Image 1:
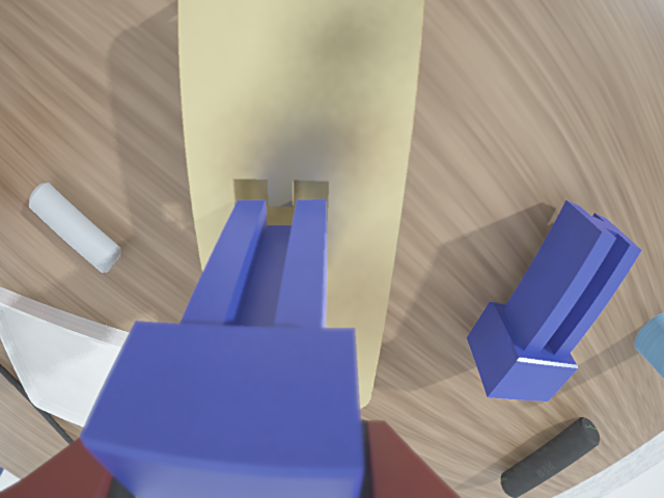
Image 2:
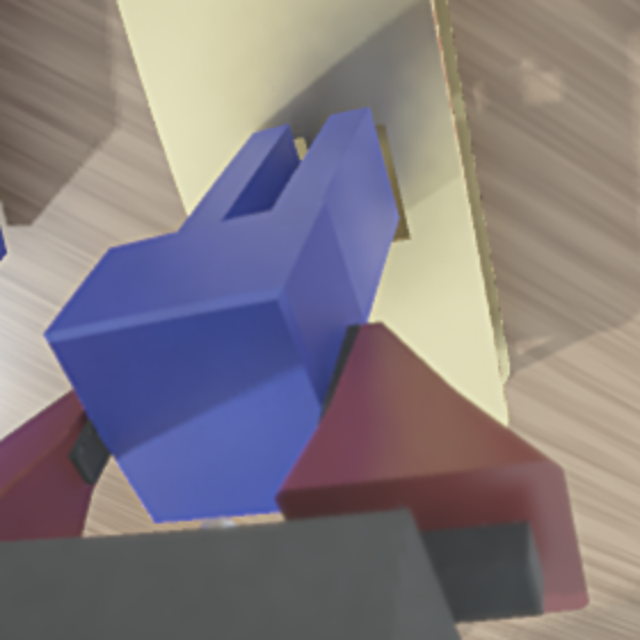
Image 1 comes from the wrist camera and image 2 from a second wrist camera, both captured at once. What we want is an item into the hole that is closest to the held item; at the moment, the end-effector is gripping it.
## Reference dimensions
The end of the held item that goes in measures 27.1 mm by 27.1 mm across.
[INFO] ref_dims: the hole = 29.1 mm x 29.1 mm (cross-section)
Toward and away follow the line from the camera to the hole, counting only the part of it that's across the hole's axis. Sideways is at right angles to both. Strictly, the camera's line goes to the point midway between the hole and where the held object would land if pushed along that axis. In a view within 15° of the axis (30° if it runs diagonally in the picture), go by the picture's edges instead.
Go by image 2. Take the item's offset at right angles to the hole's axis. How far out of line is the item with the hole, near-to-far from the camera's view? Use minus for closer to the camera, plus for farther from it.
-3.6 mm

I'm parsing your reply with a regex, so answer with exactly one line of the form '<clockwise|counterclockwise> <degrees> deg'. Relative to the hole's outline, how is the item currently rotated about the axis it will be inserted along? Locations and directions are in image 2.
counterclockwise 2 deg

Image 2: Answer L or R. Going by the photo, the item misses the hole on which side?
L

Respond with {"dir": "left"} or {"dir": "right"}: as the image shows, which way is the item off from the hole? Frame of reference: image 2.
{"dir": "left"}
